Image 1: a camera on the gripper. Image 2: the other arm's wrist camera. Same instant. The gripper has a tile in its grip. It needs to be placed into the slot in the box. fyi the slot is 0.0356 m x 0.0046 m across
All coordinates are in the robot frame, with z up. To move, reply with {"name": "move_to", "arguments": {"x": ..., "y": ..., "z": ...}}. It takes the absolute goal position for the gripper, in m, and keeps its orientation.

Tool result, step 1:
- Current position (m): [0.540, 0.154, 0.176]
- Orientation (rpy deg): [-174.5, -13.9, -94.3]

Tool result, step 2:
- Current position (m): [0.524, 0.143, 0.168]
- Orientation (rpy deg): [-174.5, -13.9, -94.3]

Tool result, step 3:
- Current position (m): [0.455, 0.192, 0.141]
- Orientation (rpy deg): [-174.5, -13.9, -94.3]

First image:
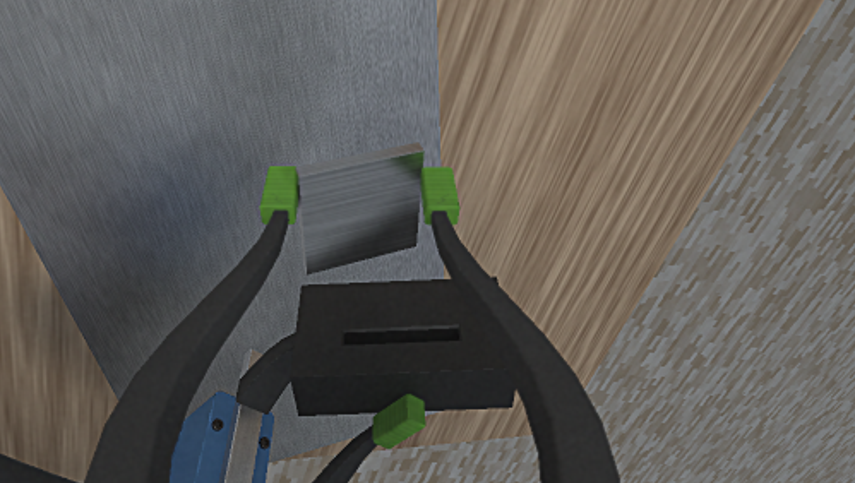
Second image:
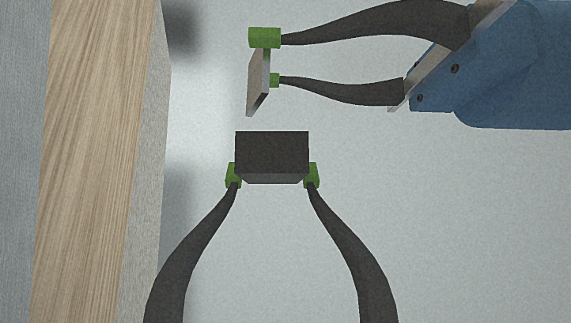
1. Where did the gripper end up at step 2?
[0.524, 0.143, 0.168]
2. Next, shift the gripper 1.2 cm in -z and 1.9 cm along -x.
{"name": "move_to", "arguments": {"x": 0.436, "y": 0.192, "z": 0.129}}
